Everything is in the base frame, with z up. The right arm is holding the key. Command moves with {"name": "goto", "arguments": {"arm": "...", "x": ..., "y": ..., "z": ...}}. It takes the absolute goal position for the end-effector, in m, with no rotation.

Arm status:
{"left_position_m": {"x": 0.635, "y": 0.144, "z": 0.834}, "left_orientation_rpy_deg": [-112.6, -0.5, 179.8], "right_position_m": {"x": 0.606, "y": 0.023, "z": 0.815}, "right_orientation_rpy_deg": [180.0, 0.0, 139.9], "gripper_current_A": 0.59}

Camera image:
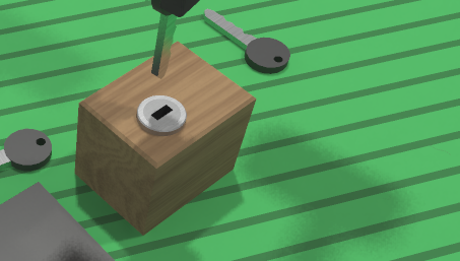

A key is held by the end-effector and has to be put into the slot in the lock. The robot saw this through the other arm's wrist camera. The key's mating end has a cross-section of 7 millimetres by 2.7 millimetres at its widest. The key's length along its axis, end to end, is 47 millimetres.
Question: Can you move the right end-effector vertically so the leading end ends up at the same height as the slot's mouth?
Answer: {"name": "goto", "arguments": {"arm": "right", "x": 0.606, "y": 0.023, "z": 0.802}}
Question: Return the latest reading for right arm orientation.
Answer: [180.0, 0.0, 139.9]
